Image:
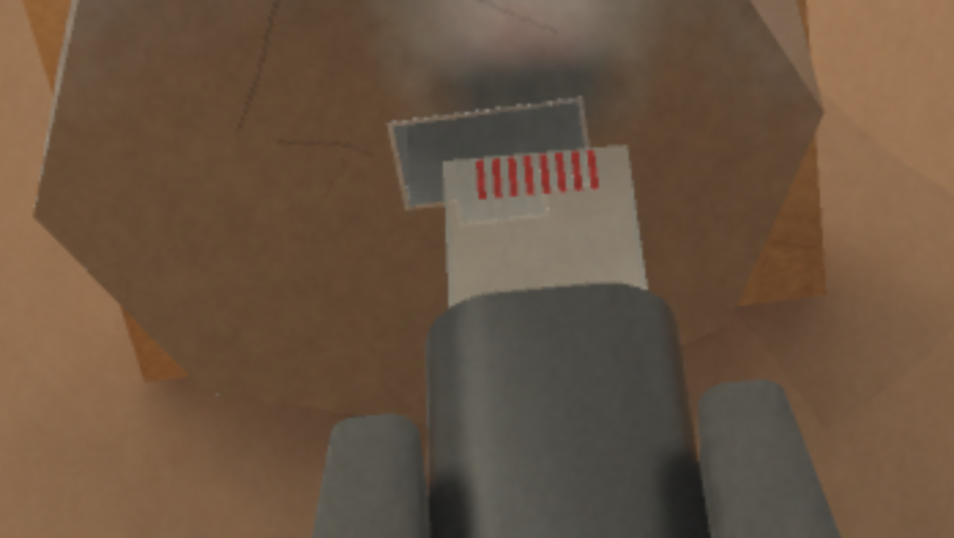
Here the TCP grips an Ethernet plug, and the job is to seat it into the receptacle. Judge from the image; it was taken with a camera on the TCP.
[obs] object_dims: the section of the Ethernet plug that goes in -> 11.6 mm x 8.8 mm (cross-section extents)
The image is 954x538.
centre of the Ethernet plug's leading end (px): [538, 189]
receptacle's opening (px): [492, 154]
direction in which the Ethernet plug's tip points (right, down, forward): [-0.05, -0.58, 0.82]
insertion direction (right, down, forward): [-0.05, -0.58, 0.82]
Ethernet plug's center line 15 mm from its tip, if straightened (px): [554, 364]
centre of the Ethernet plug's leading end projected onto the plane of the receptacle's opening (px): [533, 138]
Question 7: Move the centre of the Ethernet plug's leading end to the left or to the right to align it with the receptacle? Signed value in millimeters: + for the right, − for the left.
-2.8
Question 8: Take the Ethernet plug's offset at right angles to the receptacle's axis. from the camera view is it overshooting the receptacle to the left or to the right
to the right
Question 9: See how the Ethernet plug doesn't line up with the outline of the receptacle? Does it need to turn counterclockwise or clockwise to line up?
counterclockwise
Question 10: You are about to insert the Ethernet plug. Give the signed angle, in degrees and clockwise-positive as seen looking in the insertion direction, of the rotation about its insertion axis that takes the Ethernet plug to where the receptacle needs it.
-3°
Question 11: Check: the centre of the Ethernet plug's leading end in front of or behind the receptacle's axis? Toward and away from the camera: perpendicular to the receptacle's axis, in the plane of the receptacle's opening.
in front
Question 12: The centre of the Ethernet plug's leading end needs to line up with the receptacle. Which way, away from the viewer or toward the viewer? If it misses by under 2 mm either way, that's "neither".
neither
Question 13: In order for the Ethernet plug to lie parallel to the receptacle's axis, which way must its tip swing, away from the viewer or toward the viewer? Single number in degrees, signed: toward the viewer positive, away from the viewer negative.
0
